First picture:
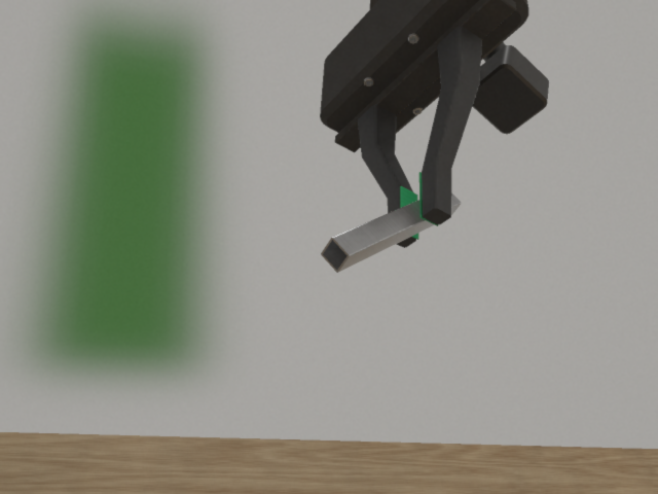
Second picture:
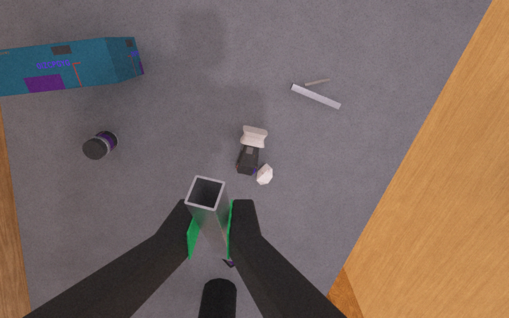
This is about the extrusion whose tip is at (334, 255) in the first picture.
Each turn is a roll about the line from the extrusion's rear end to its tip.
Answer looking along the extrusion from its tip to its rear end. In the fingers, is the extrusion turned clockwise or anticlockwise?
anticlockwise

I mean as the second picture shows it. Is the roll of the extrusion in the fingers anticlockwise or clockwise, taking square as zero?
clockwise

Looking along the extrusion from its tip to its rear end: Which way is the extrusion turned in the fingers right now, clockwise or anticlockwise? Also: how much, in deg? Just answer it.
15° anticlockwise

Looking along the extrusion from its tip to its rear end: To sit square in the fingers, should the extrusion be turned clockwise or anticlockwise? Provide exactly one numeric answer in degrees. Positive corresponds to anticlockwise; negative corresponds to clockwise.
-15
